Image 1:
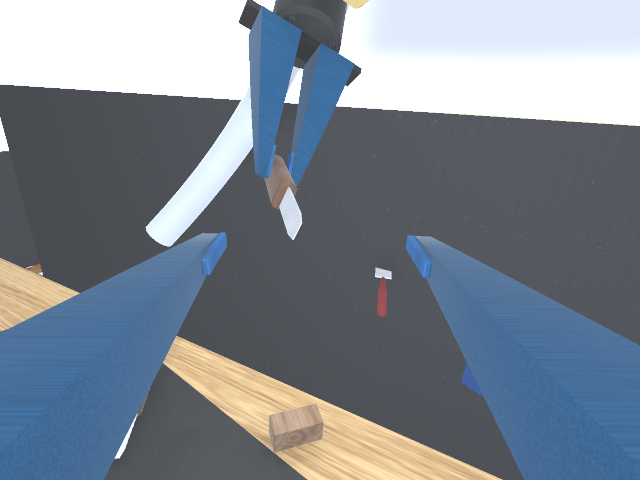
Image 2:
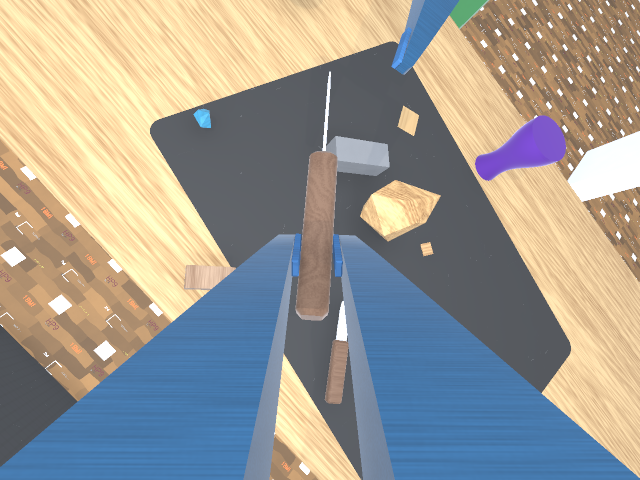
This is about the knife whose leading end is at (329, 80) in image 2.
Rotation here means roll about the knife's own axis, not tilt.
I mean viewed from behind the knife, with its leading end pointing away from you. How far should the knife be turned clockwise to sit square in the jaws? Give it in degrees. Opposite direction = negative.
-0.7
